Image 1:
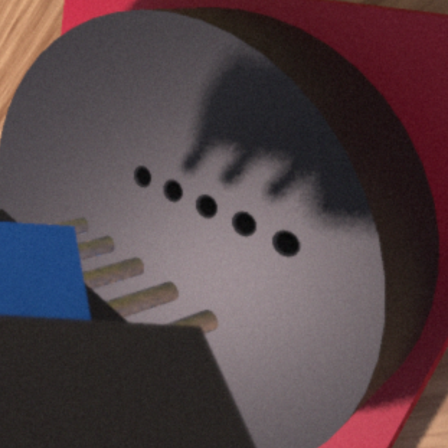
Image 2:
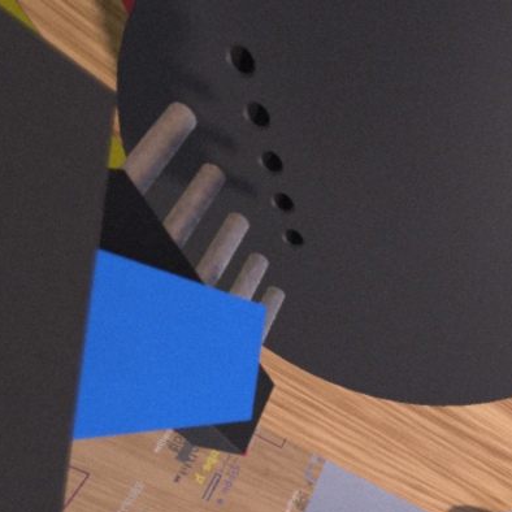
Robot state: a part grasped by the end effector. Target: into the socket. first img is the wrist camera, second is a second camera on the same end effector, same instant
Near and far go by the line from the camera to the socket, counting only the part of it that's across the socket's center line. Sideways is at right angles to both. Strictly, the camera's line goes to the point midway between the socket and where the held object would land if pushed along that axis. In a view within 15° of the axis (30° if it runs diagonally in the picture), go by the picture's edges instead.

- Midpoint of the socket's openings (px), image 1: (206, 206)
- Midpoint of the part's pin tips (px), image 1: (138, 266)
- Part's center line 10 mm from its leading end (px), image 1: (91, 279)
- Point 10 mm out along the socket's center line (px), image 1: (173, 219)
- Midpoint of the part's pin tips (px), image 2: (238, 221)
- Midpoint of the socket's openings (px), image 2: (270, 162)
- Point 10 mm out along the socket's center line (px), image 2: (245, 192)
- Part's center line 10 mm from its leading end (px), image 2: (209, 270)
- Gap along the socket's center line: 21.1 mm
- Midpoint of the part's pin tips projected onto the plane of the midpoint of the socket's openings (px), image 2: (293, 153)
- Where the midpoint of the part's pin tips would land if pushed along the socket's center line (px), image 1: (210, 234)

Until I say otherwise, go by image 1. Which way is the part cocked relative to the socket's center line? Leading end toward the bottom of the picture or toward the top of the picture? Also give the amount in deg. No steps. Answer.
Down, 6°

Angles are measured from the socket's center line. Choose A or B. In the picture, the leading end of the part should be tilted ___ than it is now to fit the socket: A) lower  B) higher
B

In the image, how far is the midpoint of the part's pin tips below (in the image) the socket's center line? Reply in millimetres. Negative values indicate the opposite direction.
5.2

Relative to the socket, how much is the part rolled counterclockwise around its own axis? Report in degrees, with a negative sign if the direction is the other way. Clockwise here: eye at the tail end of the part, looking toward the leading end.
1

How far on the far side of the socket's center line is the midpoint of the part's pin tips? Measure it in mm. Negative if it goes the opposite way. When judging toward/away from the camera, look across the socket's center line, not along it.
2.0

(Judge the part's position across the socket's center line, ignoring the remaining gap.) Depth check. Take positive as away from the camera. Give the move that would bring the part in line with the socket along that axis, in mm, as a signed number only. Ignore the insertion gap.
-2.0

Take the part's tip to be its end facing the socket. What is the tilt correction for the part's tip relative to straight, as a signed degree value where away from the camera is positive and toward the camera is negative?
+6°

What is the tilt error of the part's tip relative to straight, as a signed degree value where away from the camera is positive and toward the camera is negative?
-6°

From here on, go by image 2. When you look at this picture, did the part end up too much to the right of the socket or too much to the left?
right
